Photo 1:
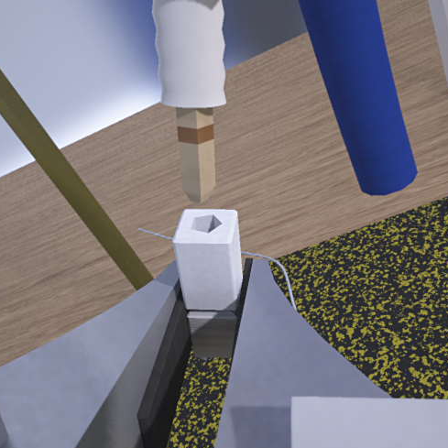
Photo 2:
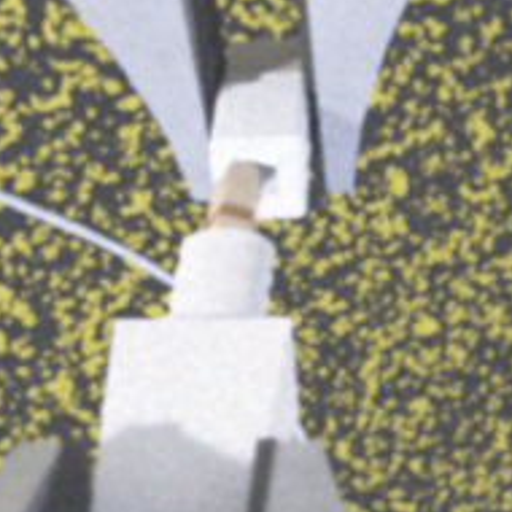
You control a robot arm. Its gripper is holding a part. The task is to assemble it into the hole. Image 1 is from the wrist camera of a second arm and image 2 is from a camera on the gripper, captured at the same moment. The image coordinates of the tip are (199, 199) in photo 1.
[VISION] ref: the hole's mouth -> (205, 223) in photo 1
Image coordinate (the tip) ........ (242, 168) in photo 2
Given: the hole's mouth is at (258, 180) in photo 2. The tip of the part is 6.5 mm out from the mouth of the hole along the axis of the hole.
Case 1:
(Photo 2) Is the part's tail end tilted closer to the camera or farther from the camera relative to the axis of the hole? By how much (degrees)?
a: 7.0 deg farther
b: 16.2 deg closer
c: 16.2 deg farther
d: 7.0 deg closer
a

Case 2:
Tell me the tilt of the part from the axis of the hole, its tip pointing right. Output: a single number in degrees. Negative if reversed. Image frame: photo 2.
1.2

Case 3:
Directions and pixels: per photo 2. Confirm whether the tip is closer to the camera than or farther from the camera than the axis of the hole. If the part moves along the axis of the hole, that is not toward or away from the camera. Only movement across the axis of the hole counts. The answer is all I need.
Closer

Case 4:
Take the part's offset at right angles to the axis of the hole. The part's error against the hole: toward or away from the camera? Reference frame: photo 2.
Toward

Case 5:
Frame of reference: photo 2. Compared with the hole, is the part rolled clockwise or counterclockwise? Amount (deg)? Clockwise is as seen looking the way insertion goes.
Counterclockwise, 0.6 deg

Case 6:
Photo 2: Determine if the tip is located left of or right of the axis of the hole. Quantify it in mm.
Left, 1.4 mm

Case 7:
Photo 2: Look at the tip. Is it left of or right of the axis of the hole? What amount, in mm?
Left, 1.4 mm

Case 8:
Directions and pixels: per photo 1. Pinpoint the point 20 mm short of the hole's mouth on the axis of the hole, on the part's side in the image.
(185, 66)

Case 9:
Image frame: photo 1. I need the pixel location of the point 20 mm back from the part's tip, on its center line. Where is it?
(187, 3)

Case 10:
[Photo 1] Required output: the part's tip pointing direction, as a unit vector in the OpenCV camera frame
[-0.01, 0.86, 0.50]

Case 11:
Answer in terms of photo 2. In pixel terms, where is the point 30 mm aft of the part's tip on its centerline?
(196, 438)

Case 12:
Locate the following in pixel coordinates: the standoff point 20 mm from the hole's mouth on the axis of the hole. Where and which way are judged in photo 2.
(244, 308)

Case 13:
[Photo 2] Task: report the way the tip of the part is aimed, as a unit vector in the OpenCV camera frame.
[0.09, -0.65, 0.76]

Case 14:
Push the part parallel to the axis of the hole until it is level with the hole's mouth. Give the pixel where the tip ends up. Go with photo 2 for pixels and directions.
(246, 132)

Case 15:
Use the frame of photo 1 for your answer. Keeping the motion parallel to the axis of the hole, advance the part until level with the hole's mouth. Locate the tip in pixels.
(205, 244)
